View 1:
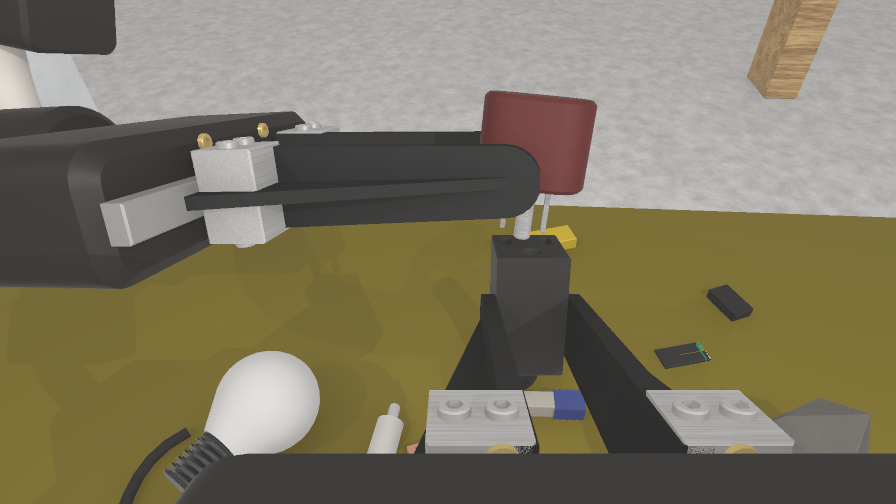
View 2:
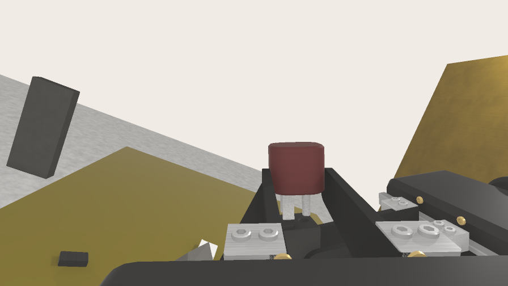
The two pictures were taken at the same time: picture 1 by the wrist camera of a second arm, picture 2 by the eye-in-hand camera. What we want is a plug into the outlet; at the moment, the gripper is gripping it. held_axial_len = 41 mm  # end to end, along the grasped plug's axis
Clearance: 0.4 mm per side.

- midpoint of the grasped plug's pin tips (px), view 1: [521, 232]
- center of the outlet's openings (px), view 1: [528, 245]
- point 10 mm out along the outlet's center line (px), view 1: [530, 214]
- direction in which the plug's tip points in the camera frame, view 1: [-0.09, 0.94, 0.33]
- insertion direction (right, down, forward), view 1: [0.00, 0.95, 0.32]
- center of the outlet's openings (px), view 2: [293, 221]
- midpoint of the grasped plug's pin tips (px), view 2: [296, 215]
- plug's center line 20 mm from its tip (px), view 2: [295, 181]
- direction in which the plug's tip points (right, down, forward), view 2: [0.03, 1.00, 0.09]
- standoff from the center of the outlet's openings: 4.4 mm
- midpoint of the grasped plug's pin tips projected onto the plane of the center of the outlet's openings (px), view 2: [296, 222]
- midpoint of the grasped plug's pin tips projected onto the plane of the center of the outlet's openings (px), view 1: [521, 246]

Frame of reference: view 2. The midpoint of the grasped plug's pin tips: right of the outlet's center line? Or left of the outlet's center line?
right

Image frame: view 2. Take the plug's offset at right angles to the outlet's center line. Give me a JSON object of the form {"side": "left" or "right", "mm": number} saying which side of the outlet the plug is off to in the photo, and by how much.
{"side": "right", "mm": 1.2}

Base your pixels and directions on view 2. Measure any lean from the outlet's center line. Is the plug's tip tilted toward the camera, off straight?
Yes.

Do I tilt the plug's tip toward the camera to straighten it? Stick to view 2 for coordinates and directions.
No.

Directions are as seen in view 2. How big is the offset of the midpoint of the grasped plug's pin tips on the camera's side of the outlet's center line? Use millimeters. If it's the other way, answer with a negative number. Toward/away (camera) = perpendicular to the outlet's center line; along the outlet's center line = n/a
2.1

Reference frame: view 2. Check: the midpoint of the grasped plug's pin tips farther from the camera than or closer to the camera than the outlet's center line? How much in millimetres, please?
2.1 mm closer

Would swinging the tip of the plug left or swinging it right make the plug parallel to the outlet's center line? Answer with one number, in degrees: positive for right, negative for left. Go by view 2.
-1

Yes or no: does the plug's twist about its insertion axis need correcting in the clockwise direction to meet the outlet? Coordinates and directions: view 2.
No
